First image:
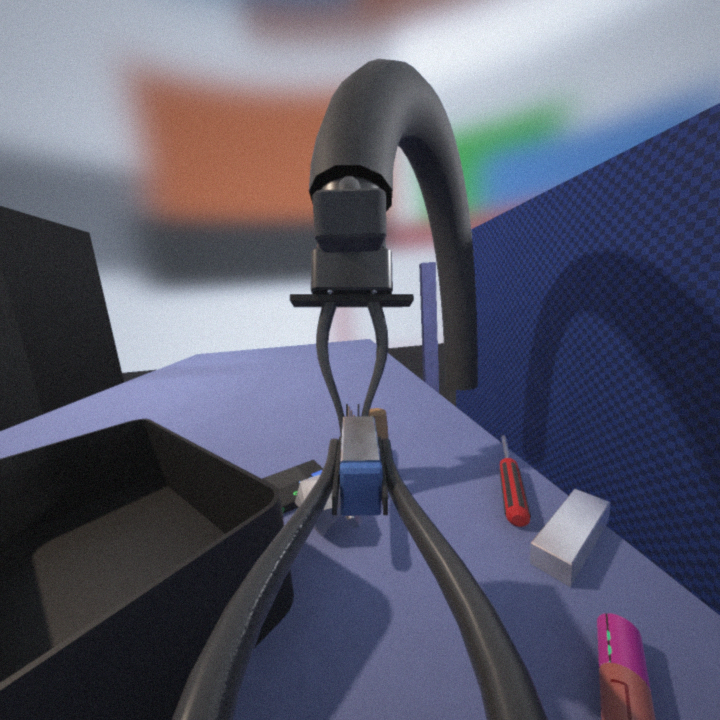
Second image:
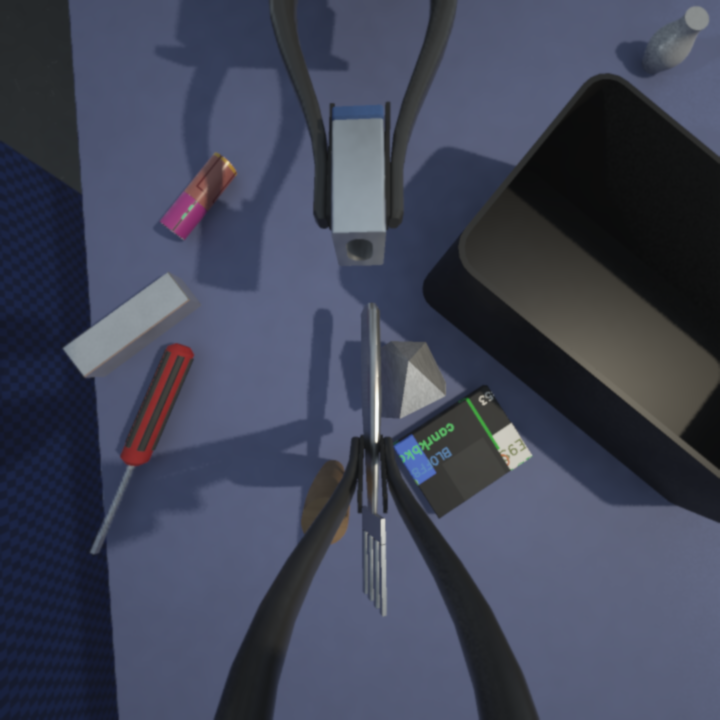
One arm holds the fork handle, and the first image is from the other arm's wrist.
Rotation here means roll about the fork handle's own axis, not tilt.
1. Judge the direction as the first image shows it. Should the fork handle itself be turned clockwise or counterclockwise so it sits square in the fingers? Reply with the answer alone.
Clockwise
